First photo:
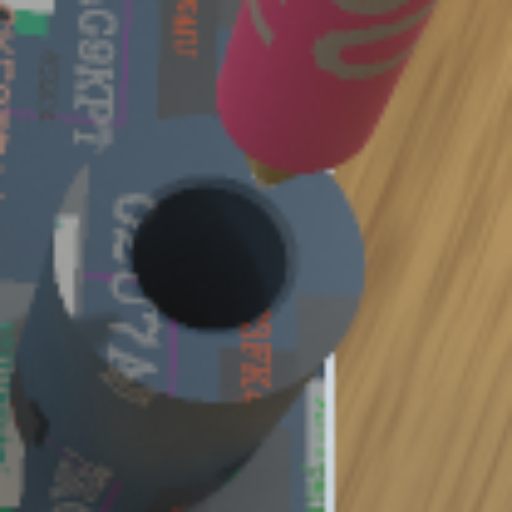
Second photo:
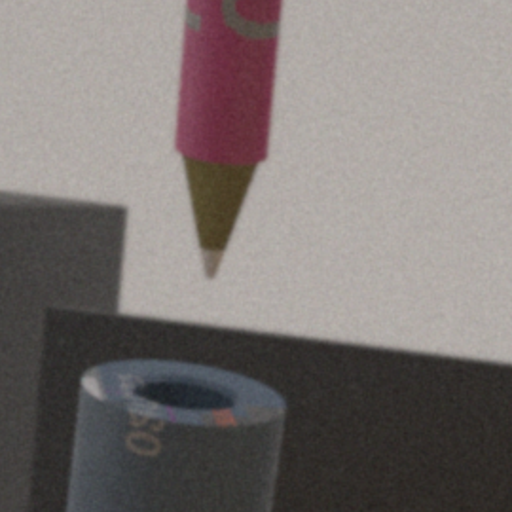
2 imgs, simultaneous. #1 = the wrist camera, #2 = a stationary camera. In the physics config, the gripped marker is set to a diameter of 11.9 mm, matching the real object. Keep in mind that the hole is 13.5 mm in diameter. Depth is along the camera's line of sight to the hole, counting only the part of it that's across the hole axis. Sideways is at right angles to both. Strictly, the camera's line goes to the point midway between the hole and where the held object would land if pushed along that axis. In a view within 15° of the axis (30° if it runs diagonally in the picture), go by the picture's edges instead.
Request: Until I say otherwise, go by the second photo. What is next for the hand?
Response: Swing the gripped marker's back end 2° right, pivoting on its leading end. Move the gripped marker 1.3 mm left and 0.7 mm toward the camera. Then guide it straight in.
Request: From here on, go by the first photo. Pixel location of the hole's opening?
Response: (211, 254)
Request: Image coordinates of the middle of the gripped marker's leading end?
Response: (263, 182)
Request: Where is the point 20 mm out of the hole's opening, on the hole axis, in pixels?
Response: (257, 164)
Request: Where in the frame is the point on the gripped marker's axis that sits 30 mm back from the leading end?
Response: (332, 13)
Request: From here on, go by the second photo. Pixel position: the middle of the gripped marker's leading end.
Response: (209, 278)
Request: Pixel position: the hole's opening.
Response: (184, 392)
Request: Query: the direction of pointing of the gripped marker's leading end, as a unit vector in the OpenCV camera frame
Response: [-0.13, 0.92, 0.38]
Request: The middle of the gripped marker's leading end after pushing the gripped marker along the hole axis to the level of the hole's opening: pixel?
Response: (194, 392)
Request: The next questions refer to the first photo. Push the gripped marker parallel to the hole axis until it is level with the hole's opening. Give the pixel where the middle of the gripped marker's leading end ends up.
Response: (227, 251)
